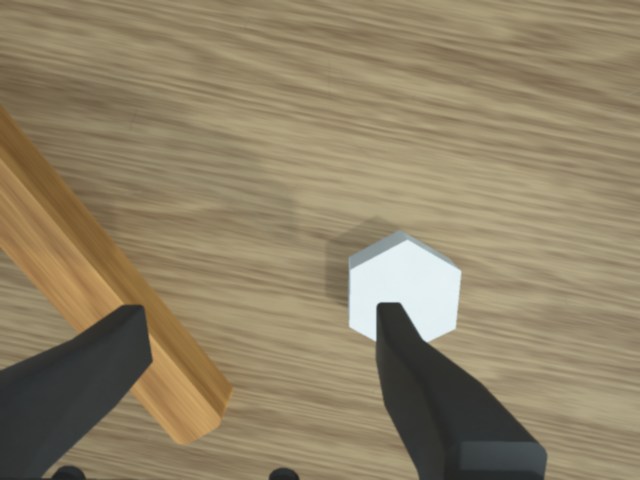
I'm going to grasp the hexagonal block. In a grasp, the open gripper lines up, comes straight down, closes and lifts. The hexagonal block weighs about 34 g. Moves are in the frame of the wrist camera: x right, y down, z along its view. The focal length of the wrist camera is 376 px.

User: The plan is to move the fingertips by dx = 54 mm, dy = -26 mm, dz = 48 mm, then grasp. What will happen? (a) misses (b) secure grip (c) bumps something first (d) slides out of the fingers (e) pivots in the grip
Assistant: b

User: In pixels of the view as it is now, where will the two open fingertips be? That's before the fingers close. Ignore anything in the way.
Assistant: (313, 253) and (479, 251)

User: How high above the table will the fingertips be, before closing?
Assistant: 10 mm

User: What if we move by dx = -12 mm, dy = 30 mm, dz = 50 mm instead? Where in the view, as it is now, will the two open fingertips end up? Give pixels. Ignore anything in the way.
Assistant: (171, 372) and (333, 372)

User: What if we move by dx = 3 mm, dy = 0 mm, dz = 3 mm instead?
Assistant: (160, 332) and (381, 331)

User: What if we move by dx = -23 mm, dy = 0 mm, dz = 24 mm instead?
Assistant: (119, 319) and (309, 318)

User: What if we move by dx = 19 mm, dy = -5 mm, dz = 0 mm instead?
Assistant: (205, 320) and (433, 319)
